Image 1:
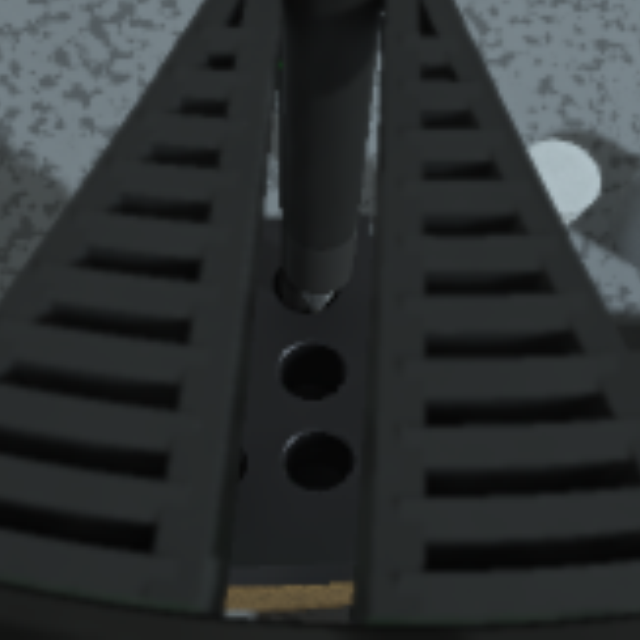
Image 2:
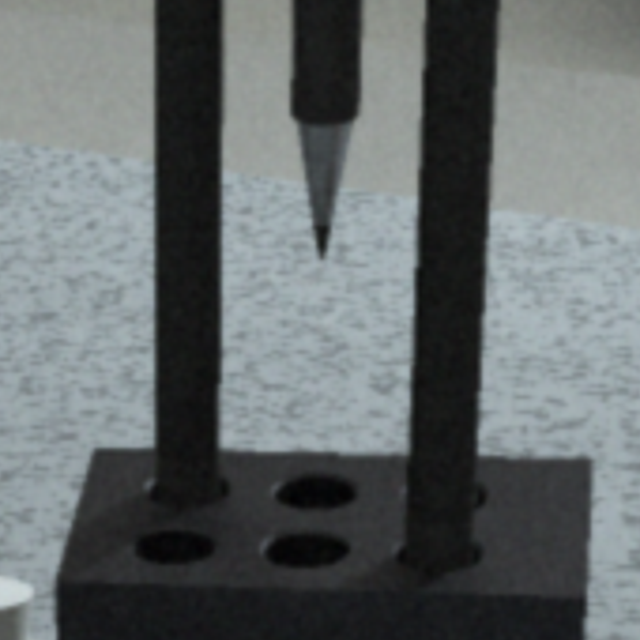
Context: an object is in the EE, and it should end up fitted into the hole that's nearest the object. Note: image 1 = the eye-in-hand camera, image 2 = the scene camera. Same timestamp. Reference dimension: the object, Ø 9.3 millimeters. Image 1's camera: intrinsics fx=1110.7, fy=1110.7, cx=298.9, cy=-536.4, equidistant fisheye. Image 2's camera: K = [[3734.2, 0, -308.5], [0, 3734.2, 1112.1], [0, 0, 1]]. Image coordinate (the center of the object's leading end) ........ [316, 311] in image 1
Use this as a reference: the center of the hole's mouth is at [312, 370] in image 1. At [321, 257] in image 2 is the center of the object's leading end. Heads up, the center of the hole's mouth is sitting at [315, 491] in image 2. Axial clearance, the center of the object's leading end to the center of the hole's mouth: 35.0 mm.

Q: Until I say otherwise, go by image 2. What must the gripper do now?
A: It's lined up and straight, so push it straight in.
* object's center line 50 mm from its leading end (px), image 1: [323, 178]
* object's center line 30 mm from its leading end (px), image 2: [326, 42]
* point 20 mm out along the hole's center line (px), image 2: [318, 360]
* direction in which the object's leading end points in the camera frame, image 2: [0.07, 0.82, 0.57]
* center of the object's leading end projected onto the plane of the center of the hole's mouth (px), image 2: [316, 491]
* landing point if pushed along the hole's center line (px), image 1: [312, 370]
